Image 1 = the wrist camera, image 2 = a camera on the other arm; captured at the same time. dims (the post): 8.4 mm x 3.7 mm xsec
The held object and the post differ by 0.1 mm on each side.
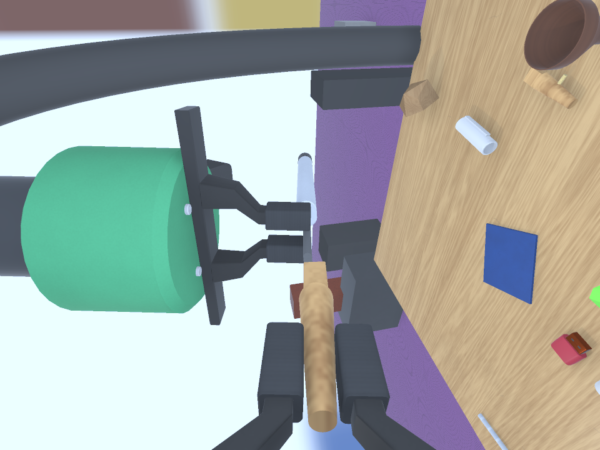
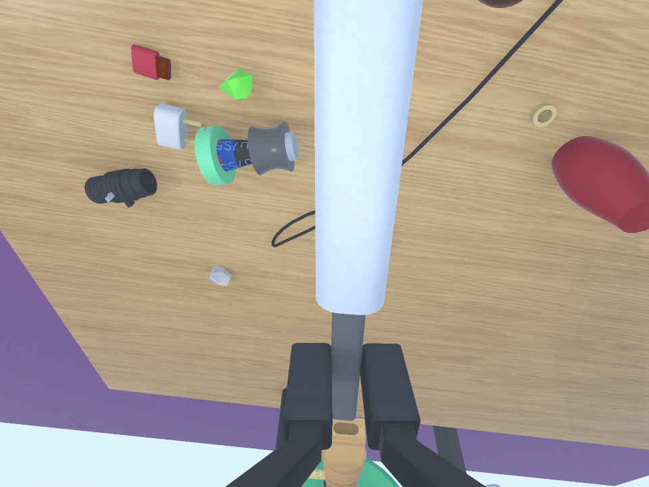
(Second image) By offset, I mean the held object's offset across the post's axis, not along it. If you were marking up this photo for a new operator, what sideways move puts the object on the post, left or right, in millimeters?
Left, 1.4 mm
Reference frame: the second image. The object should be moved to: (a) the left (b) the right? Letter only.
a
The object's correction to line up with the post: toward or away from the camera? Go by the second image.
Toward
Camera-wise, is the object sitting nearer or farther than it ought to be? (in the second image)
farther
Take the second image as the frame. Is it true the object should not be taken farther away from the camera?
Yes
